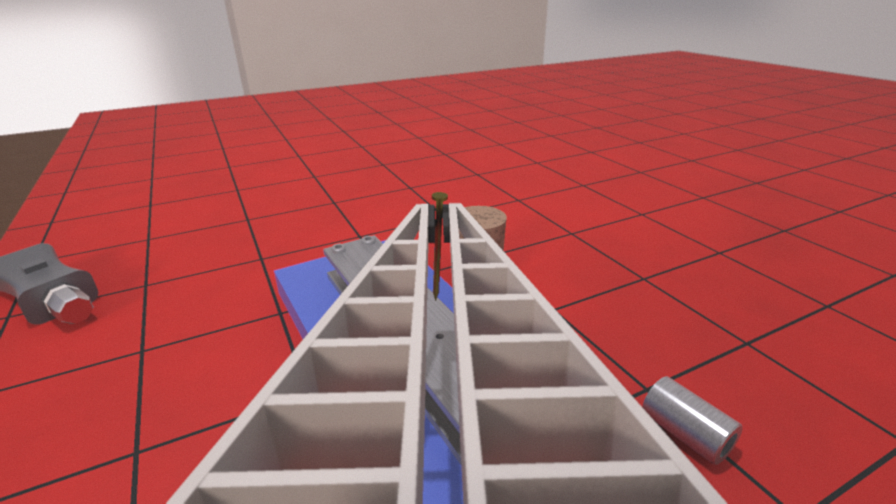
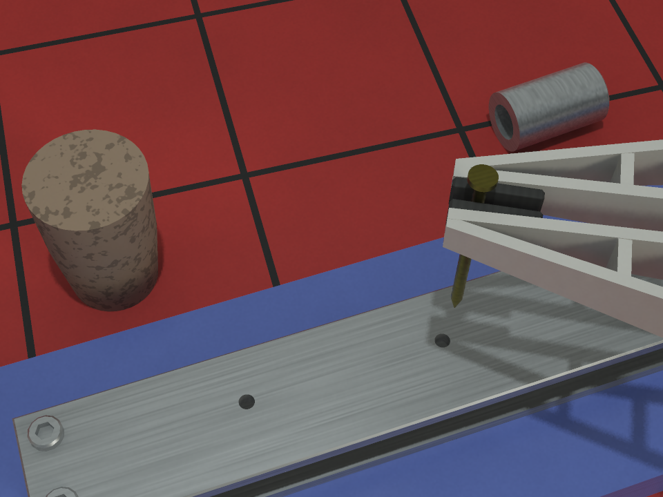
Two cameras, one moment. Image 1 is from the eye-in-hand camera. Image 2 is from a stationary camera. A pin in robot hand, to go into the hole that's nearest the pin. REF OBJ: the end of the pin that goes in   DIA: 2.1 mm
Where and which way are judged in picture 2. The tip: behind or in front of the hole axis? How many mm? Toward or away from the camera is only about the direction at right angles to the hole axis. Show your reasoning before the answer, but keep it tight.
Picture 2: tip at (454, 307), hole at (442, 340)
Picture 1: tip at (435, 300), hole at (439, 336)
Let g be the gap along the axis, d the offset away from picture 2's camera, and s the offset to the right in picture 2
s ≈ 0.8 mm
In picture 2 it looks 6.4 mm out along the axis: 0.48 g + 0.88 d = 6.4
In picture 1 it looks 11.5 mm out along the axis: 0.78 g - 0.06 d - 0.63 s = 11.5
Solving: g = 15.3 mm, d = -1.1 mm
Final answer: 1.1 mm in front

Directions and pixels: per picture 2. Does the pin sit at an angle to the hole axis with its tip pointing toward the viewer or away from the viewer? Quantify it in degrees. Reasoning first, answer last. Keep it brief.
If it were straight, the pin would be seen about 30° from end-on
It's seen about 34° from end-on
Its upper end leans 34 - 30 = 4° away from the viewer, so its tip points toward the viewer
Final answer: 4° toward
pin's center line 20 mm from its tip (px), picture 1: (437, 247)
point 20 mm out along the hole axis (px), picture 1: (438, 287)
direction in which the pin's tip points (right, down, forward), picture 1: [-0.05, 0.87, 0.49]
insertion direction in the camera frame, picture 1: [0.01, 0.87, 0.49]
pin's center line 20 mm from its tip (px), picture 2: (468, 242)
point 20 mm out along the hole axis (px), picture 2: (453, 288)
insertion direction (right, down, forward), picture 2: [-0.01, 0.54, 0.84]
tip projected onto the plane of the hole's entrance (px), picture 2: (445, 345)
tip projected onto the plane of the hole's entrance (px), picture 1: (436, 337)

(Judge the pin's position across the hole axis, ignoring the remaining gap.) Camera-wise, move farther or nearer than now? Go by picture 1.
Farther

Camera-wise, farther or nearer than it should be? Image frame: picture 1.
Nearer

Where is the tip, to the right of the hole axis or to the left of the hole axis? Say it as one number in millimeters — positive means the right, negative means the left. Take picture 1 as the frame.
-1.1

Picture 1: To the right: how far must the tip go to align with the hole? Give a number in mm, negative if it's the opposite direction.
1.1

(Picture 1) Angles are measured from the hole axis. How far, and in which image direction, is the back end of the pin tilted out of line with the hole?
3° to the right

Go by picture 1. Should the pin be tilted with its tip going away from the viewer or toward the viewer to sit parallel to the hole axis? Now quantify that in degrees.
0°
